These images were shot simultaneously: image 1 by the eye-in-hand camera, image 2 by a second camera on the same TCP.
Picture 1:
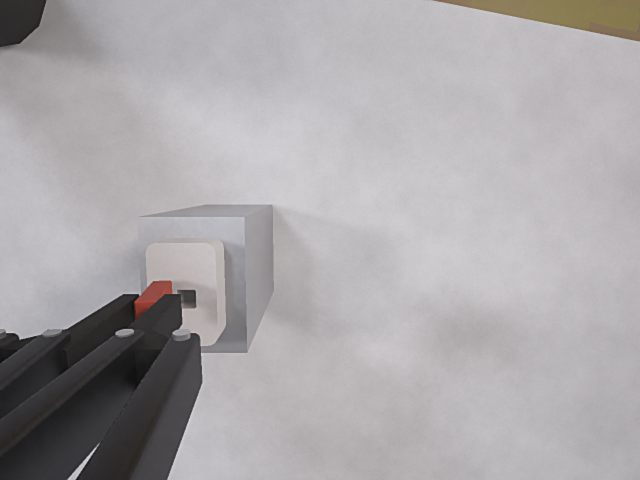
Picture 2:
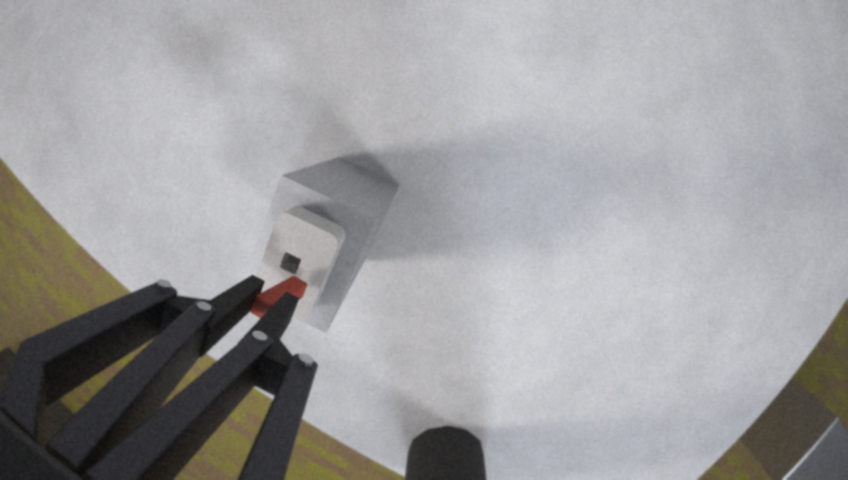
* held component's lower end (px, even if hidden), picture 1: [162, 289]
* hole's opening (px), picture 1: [186, 299]
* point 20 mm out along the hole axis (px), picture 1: [170, 312]
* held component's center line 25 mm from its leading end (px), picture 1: [150, 306]
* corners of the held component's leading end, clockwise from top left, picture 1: [153, 281], [170, 281], [171, 297], [154, 297]
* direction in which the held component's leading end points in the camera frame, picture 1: [-0.17, -0.13, 0.98]
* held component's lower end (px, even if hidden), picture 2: [298, 286]
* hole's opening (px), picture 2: [290, 263]
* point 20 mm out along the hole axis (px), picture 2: [274, 278]
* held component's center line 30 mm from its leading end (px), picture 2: [263, 307]
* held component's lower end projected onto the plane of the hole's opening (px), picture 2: [302, 281]
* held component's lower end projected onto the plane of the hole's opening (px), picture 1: [167, 286]
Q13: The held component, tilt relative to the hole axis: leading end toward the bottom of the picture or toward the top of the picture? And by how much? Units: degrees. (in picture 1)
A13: 0°
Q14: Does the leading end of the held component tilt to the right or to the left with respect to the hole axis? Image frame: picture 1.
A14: left
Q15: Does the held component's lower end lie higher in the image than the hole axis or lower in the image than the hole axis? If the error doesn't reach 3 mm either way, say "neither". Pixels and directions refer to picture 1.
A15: higher
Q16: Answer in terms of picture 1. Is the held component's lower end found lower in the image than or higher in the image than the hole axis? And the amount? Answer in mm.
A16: higher, 6 mm
